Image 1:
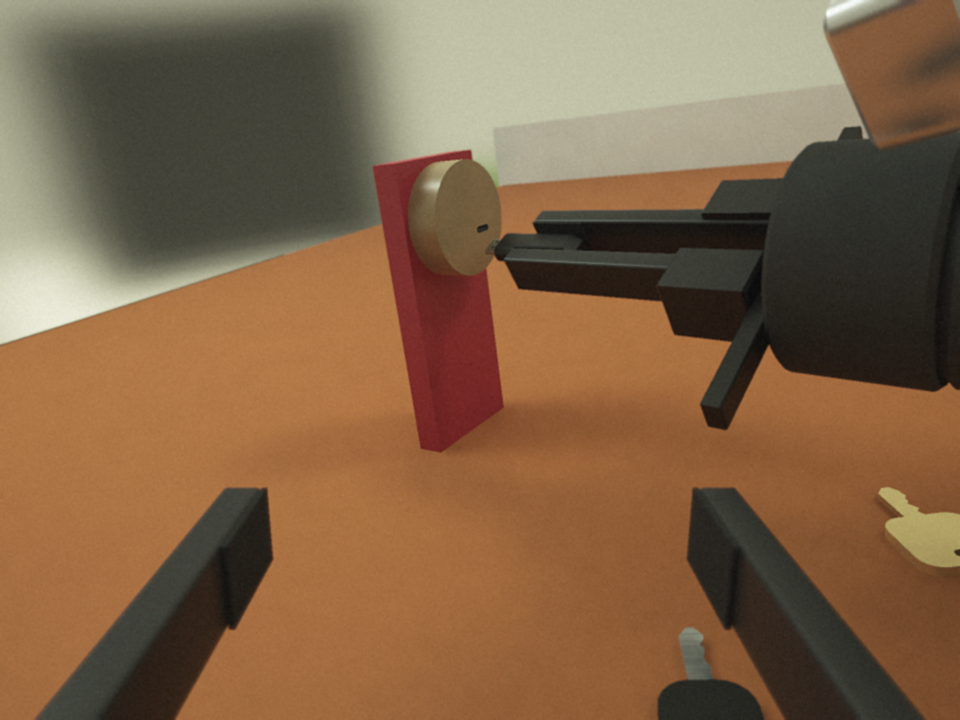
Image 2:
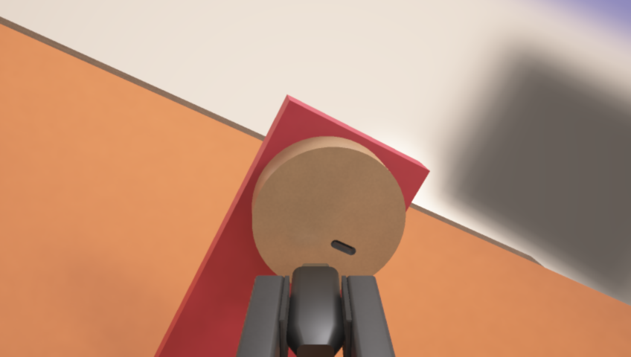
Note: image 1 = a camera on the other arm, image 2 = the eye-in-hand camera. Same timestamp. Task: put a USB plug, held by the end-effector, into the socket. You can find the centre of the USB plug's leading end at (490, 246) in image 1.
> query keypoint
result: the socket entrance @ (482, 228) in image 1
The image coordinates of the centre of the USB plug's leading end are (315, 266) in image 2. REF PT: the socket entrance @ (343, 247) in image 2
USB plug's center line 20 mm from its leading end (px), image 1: (528, 248)
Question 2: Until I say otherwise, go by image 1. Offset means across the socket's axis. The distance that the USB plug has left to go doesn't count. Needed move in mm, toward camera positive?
-6.4 mm
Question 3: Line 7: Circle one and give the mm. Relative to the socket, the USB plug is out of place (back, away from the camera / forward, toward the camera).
Forward, toward the camera, 6.4 mm
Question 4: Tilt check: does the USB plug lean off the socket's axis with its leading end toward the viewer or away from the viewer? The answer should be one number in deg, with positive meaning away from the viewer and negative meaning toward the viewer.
+7
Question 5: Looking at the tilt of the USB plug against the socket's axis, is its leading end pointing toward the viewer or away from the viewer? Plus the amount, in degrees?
7 degrees away
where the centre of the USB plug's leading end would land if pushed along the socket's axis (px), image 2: (312, 254)
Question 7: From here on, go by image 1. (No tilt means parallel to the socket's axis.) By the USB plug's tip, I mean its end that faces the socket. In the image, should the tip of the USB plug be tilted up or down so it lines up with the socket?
down
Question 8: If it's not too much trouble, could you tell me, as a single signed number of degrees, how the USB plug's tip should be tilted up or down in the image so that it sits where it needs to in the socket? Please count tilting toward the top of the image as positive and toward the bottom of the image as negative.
-2°
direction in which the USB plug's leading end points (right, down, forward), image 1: [-0.74, -0.13, 0.66]
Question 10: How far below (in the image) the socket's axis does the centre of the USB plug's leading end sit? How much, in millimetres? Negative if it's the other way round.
+7.6
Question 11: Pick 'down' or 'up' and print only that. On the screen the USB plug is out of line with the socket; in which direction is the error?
down
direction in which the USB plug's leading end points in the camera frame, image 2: [0.00, -0.25, 0.97]
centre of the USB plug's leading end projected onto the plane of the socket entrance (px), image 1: (474, 246)
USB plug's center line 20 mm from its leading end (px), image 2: (315, 298)
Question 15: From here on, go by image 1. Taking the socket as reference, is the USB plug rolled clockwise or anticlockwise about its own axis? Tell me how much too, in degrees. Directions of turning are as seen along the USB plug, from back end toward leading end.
28 degrees anticlockwise
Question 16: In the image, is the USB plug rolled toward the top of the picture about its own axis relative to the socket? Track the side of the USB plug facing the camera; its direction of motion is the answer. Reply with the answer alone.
no
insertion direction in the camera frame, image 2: [-0.12, -0.30, 0.95]
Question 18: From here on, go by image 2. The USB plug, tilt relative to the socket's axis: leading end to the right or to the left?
right
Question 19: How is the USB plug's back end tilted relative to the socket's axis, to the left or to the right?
left
